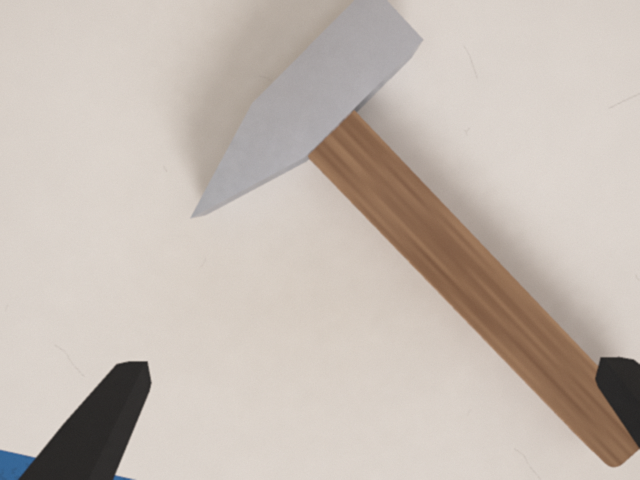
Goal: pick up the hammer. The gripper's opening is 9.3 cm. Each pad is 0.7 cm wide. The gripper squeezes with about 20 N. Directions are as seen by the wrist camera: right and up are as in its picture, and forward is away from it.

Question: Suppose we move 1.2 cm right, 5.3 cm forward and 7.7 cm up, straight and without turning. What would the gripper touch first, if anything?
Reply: Nothing

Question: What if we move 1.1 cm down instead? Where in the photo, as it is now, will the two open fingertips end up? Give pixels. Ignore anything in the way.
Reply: (149, 423) and (597, 420)

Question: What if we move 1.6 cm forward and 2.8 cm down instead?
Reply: (171, 470) and (562, 467)
